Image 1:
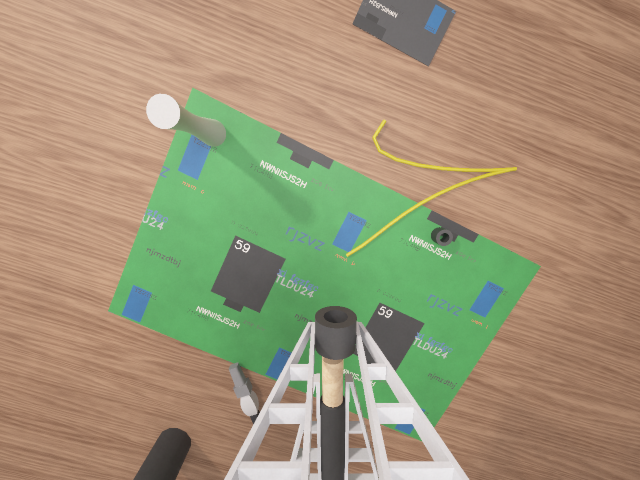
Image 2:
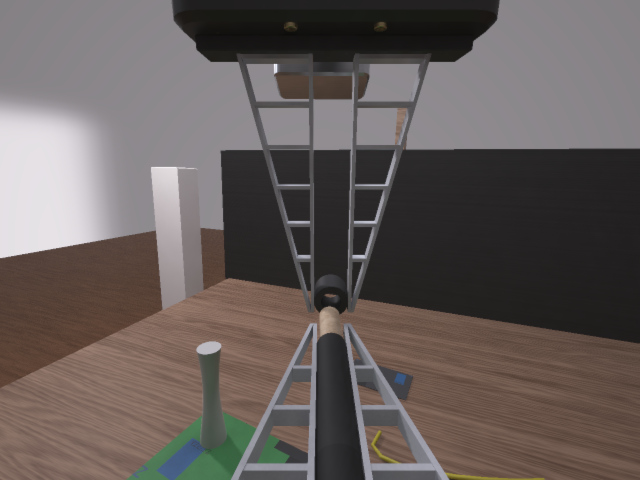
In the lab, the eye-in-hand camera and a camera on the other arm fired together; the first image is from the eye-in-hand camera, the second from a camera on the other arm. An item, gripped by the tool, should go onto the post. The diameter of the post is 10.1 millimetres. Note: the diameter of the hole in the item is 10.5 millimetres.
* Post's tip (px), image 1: (332, 357)
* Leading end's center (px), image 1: (335, 346)
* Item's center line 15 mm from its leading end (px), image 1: (335, 317)
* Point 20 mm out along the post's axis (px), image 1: (332, 319)
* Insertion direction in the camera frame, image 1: [0.01, 0.96, 0.28]
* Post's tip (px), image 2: (329, 315)
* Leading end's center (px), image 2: (331, 302)
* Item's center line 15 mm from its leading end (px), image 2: (330, 289)
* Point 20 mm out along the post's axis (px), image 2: (328, 297)
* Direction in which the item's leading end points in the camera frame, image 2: [-0.02, 0.29, -0.96]
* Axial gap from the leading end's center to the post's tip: 8.1 mm
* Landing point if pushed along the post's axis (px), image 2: (331, 309)
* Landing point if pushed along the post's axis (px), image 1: (335, 362)

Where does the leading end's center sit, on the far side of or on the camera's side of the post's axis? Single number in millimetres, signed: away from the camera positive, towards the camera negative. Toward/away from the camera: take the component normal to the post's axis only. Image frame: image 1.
-3.3

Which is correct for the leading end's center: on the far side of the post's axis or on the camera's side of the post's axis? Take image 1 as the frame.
Camera's side

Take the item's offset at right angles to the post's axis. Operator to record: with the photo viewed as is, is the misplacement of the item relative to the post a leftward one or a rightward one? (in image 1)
Rightward

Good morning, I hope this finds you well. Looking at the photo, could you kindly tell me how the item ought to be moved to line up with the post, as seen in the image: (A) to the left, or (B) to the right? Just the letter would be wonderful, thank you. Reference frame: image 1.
A
